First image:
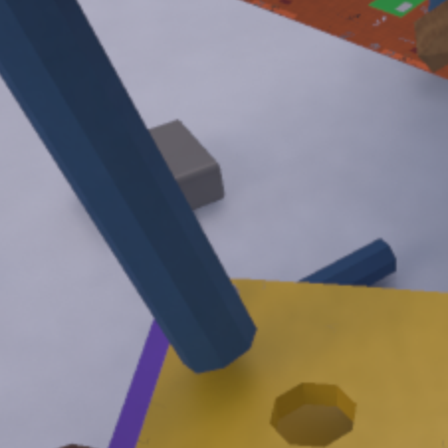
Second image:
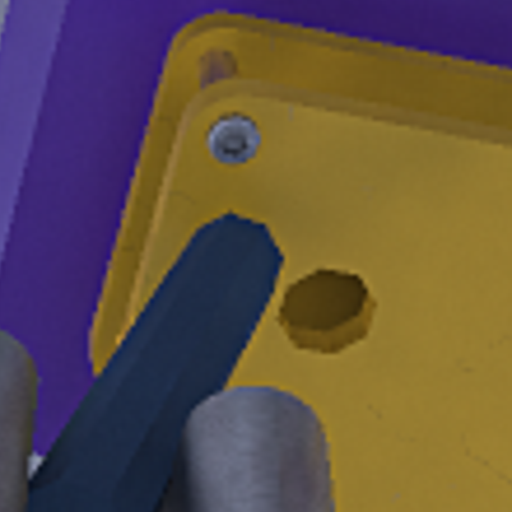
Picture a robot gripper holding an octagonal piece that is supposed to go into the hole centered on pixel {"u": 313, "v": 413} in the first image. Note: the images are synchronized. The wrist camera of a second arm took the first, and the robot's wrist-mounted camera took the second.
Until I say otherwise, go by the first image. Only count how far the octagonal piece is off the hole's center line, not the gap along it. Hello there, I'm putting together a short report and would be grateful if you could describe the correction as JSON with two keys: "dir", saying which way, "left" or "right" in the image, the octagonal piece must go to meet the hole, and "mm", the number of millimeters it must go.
{"dir": "right", "mm": 11.2}

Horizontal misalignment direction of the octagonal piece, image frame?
left

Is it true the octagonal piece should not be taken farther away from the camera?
Yes

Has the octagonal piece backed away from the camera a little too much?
Yes

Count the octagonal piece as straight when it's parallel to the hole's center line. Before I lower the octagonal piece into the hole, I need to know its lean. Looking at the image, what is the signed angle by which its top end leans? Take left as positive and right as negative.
18°

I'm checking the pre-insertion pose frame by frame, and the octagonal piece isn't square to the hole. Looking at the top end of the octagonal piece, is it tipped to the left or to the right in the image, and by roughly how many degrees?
To the left, about 18°

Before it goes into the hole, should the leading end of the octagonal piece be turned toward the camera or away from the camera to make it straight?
away

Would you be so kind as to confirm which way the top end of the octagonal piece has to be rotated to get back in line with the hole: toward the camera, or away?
Toward
